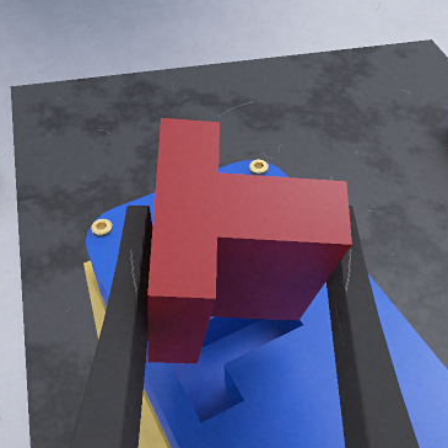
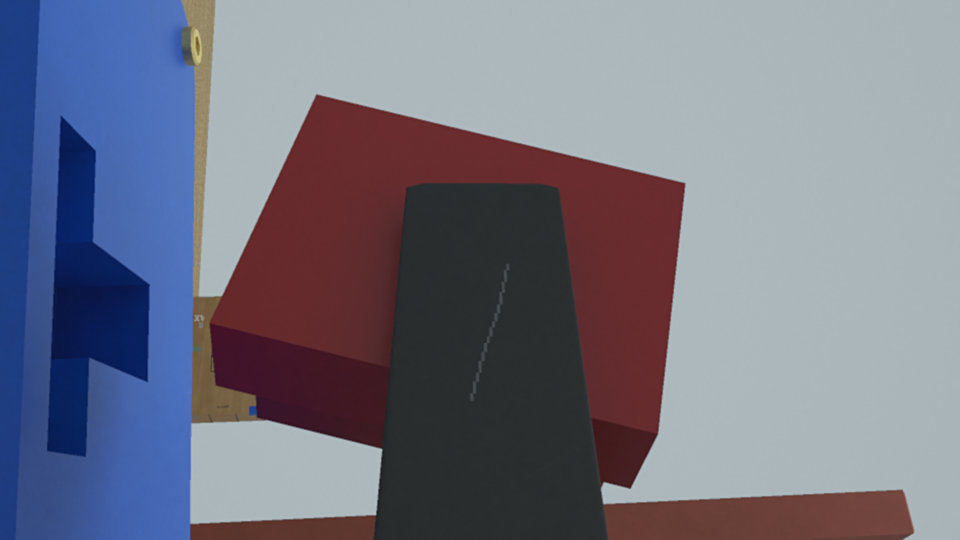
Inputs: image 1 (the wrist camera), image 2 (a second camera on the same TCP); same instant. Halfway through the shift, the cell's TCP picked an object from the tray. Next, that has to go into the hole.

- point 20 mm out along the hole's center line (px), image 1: [230, 279]
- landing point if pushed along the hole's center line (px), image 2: [105, 303]
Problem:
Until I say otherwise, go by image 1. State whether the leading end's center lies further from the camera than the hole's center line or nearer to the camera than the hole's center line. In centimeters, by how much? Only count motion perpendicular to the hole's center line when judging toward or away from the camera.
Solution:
nearer, 0.01 cm
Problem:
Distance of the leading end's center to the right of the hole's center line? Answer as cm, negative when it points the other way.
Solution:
-0.09
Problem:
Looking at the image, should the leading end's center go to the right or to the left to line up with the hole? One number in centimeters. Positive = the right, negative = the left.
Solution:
0.09
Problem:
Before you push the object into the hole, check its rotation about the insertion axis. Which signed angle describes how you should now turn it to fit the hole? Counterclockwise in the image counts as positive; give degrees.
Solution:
+27°
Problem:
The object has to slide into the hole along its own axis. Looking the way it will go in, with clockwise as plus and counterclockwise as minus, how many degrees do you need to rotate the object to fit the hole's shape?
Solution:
-27°
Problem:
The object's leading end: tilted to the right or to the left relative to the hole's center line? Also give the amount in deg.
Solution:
left, 7°
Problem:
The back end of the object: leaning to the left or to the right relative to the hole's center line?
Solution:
right
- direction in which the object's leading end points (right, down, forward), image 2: [-0.97, -0.24, 0.03]
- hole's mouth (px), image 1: [232, 333]
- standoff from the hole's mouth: 1.60 cm
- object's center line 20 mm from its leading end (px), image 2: [468, 345]
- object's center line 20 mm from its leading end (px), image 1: [239, 251]
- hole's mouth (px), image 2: [107, 308]
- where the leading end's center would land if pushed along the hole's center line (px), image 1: [228, 334]
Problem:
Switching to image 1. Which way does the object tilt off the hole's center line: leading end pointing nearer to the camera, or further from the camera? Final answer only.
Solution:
further
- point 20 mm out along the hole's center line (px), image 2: [312, 300]
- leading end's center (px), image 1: [226, 291]
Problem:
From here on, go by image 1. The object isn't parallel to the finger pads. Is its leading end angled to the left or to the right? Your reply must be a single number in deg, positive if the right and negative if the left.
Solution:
-6
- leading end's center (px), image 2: [270, 296]
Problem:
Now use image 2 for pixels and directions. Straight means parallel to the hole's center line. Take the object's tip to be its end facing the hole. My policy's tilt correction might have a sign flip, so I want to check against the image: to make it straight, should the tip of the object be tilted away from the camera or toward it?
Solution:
The tip should be tilted toward the camera.
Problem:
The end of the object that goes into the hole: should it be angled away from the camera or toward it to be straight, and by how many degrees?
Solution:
Toward the camera, 3°
